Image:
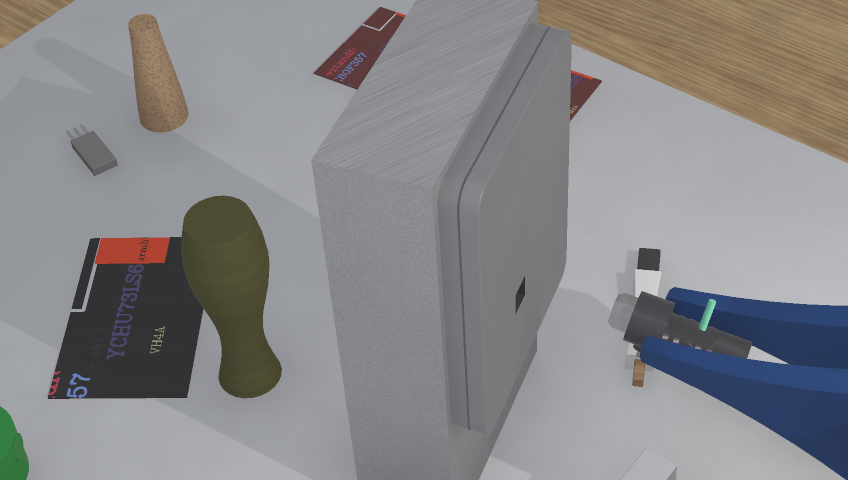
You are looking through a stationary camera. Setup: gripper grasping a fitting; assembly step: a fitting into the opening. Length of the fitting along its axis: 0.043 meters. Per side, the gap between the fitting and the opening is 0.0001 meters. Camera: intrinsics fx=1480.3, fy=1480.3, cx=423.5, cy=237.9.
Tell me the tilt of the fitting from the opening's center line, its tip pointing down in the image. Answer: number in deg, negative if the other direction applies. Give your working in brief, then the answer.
Tip at [612, 308]
30 mm back along its center line: [705, 342]
If it were straight, that would be at [708, 332]
The difference has a component of 10.4 px down in the image
At about 3.29 px/mm, that's 10.4 / 3.29 = 3.2 mm
Its tail end leans asin(3.2 / 30) = 6° that way, so its tip points up in the image
So: -6

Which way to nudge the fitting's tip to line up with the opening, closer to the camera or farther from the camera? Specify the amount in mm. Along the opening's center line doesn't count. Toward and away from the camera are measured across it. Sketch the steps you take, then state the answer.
Tip at [612, 308], opening at [520, 295]
Gap along the axis ≈ 30.7 mm
Pushed straight in, it lands at [518, 284]
Its miss has a component of 4.1 px closer to the camera
Scale that way ≈ 0.72 px/mm
Offset = 4.1 / 0.72 = 5.7 mm
So: Farther, 5.7 mm

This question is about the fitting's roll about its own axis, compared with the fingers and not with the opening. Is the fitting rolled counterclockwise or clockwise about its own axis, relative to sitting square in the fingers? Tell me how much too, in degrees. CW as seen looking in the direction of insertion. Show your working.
Across its tip, its midline runs from [609, 318] to [616, 297]
Square in the fingers, that would run from [610, 316] to [615, 299]
So it's rolled about 19° clockwise
So: Clockwise, 19 degrees

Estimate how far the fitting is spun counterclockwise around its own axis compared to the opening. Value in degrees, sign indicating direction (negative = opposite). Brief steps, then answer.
Across its tip, its midline runs from [609, 318] to [616, 297]
Matched to the opening, that would run from [610, 315] to [615, 300]
So it's rolled about 29° clockwise
So: -29

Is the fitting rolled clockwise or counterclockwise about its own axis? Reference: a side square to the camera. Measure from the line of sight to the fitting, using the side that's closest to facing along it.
Counterclockwise

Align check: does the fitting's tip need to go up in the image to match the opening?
No

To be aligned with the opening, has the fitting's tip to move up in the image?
No

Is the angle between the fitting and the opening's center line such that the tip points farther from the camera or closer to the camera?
Closer

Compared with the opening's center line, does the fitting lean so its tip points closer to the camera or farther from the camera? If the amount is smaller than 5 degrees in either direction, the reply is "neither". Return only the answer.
Closer

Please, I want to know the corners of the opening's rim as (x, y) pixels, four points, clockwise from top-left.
[524, 275], [524, 294], [515, 314], [515, 295]

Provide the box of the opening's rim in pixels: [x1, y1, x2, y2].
[515, 275, 524, 314]

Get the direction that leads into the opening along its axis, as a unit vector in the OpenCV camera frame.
[-0.93, -0.23, 0.30]

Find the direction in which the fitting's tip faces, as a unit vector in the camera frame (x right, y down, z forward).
[-0.92, -0.34, 0.18]
